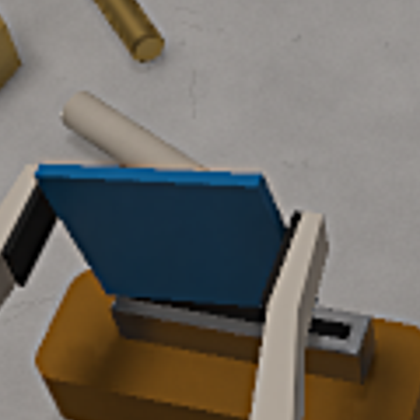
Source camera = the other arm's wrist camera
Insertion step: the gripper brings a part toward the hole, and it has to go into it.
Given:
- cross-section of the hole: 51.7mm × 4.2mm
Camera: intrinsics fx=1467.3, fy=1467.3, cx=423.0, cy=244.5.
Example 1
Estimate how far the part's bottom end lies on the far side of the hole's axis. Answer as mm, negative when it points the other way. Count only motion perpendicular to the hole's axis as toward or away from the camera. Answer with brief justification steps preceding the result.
Leading end at (210, 297), hole at (239, 311)
Gap along the axis ≈ 4.5 mm
Pushed straight in, it lands at (213, 308)
Its miss has a component of 10.0 px farther from the camera
Scale that way ≈ 3.62 px/mm
Offset = 10.0 / 3.62 = 2.8 mm
=> 2.8

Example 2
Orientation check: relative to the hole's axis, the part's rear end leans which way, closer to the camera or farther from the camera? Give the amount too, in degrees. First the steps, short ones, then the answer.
Leading end at (210, 297)
30 mm back along its center line: (162, 208)
If it were straight, that would be at (184, 212)
The difference has a component of 11.9 px farther from the camera
At about 3.71 px/mm, that's 11.9 / 3.71 = 3.2 mm
Its rear end leans asin(3.2 / 30) = 6° that way, so its leading end points closer to the camera
=> 6° farther

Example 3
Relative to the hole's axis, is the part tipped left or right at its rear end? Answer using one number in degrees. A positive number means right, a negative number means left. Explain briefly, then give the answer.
Leading end at (210, 297)
30 mm back along its center line: (162, 208)
If it were straight, that would be at (184, 212)
The difference has a component of 19.8 px left
At about 4.93 px/mm, that's 19.8 / 4.93 = 4.0 mm
Its rear end leans asin(4.0 / 30) = 8° that way, so its leading end points right
=> -8

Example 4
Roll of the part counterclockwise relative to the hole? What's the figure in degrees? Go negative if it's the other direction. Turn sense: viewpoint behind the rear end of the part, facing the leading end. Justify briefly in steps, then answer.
Across its leading end, its midline runs from (109, 289) to (316, 305)
Matched to the hole, that would run from (109, 289) to (315, 305)
So it's rolled about 0°
=> 0
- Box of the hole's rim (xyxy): [128, 284, 353, 340]
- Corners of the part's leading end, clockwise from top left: (112, 283), (318, 299), (313, 311), (106, 295)
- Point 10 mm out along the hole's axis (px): (232, 285)
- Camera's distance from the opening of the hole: 33.0 cm
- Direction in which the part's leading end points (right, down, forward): [0.22, 0.64, 0.74]
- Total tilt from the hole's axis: 10°
